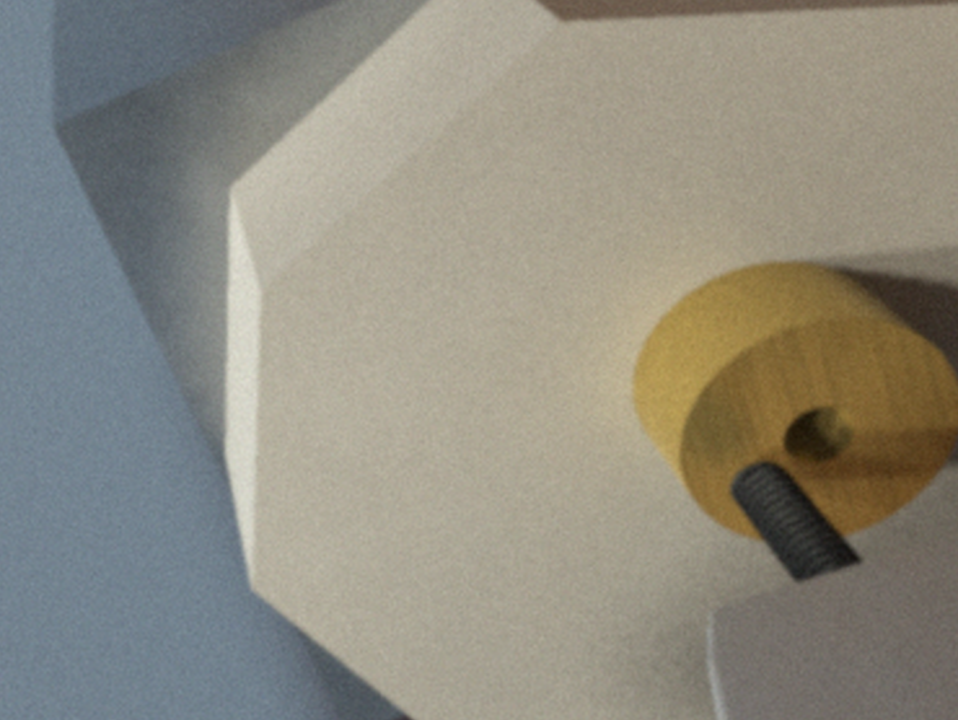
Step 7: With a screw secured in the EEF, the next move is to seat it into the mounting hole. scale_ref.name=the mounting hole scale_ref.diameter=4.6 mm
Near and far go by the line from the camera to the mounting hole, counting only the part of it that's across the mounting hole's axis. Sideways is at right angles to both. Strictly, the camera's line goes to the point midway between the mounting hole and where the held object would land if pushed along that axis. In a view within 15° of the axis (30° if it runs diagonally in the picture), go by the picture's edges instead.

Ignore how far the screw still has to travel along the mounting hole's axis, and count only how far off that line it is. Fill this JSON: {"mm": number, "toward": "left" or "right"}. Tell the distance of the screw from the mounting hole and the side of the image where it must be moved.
{"mm": 5, "toward": "right"}
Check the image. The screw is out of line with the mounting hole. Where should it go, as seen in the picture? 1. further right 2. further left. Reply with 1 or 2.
1
